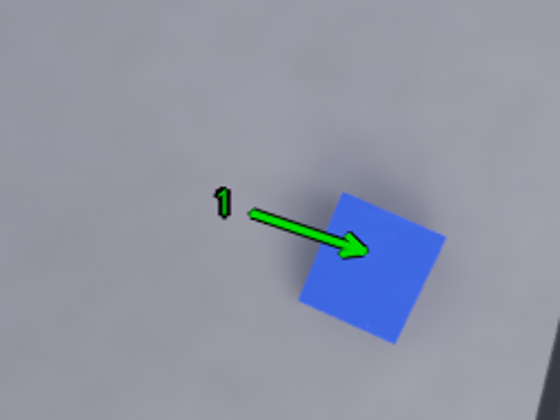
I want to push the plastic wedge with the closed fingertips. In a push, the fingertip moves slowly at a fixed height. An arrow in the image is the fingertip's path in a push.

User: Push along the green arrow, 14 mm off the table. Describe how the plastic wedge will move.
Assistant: It slides along with almost no turn.

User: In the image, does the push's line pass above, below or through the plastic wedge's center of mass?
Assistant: Through it

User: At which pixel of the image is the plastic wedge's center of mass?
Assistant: [375, 256]

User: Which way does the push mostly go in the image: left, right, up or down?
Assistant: right
